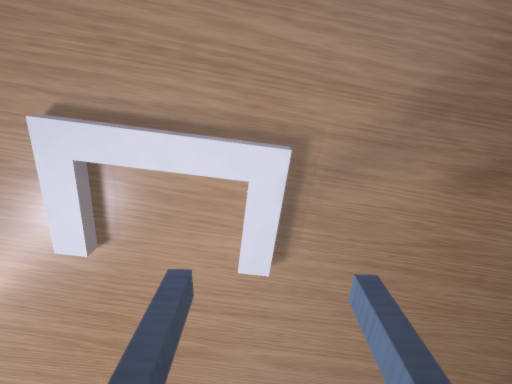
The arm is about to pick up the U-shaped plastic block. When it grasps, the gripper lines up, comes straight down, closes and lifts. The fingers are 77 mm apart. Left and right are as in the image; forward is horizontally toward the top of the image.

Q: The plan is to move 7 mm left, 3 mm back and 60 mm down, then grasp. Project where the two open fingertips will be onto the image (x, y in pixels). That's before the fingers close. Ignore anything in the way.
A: (204, 226) and (310, 229)

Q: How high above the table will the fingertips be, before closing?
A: 8 mm

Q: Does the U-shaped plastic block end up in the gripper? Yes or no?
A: Yes
